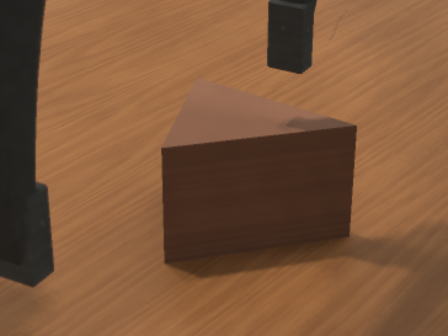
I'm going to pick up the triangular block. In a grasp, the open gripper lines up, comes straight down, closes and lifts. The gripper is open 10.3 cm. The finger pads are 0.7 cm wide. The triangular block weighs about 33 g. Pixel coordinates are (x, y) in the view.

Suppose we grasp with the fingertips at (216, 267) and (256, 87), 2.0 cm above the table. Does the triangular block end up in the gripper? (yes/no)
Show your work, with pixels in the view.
Way in: clear.
The fingers overlap it by 1.4 cm from their tips.
Width at the pads: 3.3 cm
Once gripped, the pads press on it about 25° from head-on.
Weight: about 33 g
Center of mass: (238, 172), 0.1 cm horizontally from the middle of where it's gripped
The pads can hold that.
Answer: yes
